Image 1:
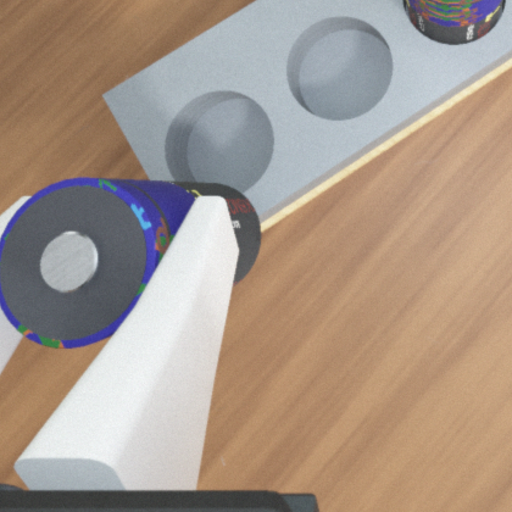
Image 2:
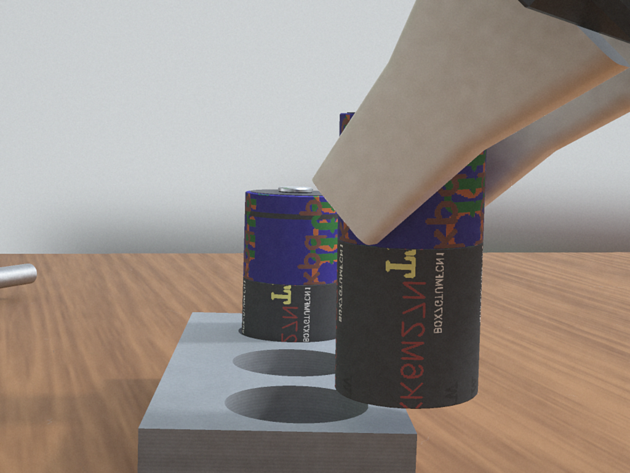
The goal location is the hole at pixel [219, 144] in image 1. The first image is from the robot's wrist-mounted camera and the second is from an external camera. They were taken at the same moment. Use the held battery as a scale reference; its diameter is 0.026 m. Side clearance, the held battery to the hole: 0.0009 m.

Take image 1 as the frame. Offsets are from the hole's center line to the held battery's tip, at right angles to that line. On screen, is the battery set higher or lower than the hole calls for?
lower
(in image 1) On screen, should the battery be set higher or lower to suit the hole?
higher
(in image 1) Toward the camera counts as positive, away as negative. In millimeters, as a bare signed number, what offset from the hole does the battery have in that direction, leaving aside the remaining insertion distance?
1.5
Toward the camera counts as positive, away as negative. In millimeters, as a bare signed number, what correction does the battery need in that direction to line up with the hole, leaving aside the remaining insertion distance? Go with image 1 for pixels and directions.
-1.5
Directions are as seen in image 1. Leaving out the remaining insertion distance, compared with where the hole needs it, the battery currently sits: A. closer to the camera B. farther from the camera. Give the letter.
A
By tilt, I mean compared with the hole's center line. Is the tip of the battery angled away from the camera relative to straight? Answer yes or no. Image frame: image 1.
no
